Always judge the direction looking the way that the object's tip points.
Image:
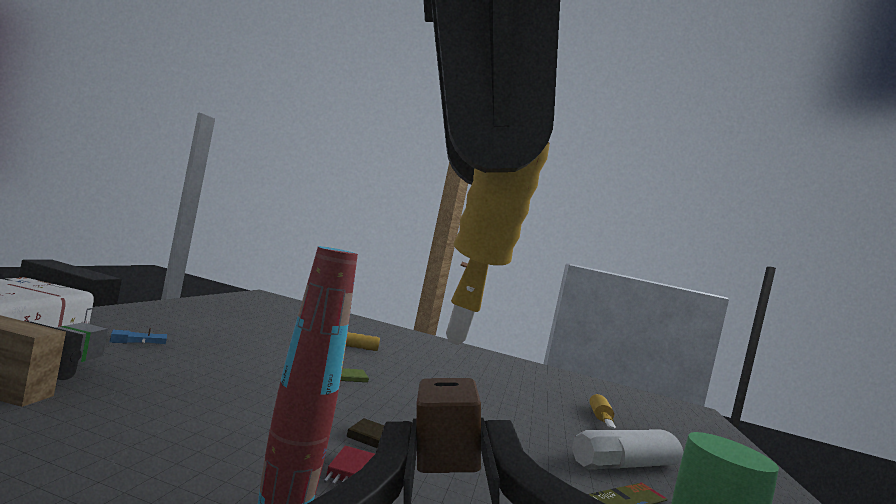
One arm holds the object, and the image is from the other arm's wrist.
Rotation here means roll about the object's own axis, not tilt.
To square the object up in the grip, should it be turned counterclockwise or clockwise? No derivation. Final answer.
counterclockwise
